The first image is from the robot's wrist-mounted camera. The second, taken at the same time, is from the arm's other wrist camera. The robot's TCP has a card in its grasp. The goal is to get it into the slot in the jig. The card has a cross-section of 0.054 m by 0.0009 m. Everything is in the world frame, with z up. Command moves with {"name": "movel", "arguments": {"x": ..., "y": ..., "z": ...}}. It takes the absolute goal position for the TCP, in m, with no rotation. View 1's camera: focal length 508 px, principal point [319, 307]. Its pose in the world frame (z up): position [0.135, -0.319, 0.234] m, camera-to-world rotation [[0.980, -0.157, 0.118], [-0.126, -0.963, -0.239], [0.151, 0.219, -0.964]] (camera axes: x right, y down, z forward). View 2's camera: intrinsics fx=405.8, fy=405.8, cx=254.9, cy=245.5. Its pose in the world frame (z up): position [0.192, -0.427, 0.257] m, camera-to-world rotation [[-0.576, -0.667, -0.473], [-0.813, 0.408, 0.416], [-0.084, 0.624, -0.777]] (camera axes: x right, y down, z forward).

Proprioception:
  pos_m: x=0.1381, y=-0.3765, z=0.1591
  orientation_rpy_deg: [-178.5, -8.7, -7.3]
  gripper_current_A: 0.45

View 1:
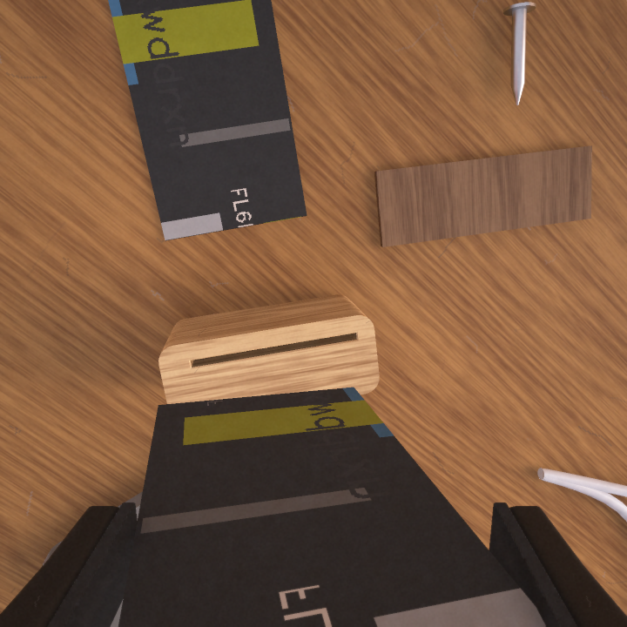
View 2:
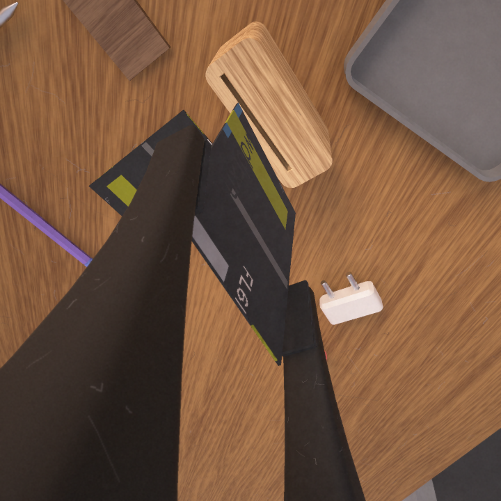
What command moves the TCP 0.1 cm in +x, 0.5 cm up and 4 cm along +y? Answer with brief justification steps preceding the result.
Now at x=0.1381, y=-0.3765, z=0.1591
Move by x=0.0010, y=0.0400, z=0.0050
x: 0.1381 + 0.0010 = 0.1391
y: -0.3765 + 0.0400 = -0.3365
z: 0.1591 + 0.0050 = 0.1641
Answer: {"name": "movel", "arguments": {"x": 0.1391, "y": -0.3365, "z": 0.1641}}
